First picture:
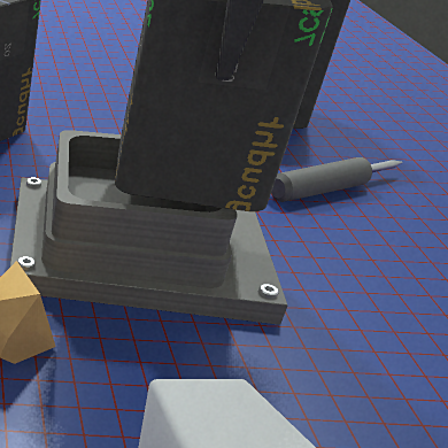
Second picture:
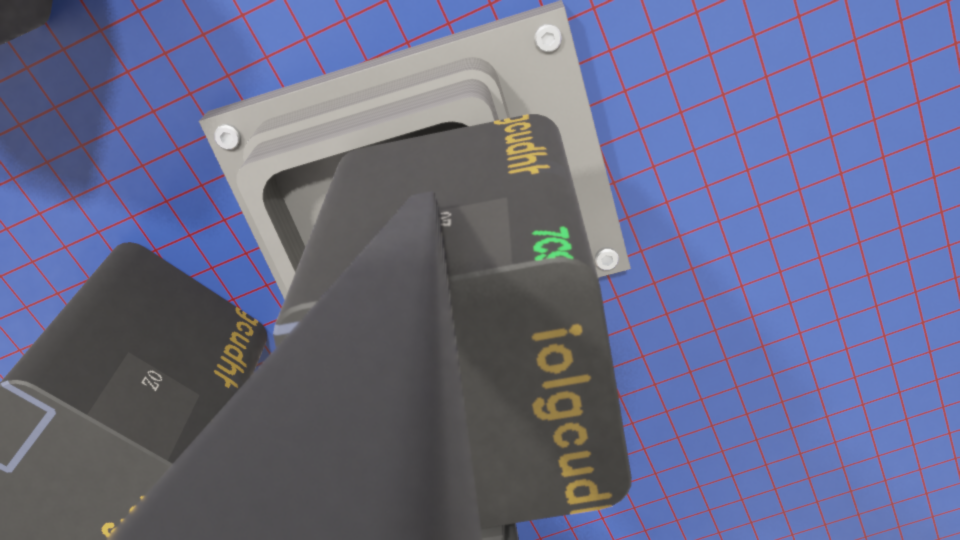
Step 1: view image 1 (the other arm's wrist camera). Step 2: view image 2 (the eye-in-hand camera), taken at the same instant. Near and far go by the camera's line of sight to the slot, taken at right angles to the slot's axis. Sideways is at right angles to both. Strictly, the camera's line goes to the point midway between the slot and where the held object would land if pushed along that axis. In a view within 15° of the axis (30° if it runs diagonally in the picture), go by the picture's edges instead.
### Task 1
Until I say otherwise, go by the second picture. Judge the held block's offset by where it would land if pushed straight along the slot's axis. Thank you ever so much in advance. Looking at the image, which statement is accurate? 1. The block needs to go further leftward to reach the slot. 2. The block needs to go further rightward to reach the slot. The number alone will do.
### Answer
1
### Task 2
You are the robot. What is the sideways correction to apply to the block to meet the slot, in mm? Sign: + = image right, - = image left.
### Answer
-14.5 mm
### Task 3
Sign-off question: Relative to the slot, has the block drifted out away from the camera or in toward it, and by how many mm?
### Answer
In toward the camera, 6.6 mm
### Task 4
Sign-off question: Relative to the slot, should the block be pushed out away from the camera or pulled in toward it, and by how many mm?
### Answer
Out away from the camera, 6.6 mm
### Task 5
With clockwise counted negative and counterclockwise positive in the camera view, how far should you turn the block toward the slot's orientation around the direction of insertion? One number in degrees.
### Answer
+5°
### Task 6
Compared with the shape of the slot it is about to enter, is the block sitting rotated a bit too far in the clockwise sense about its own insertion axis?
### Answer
Yes
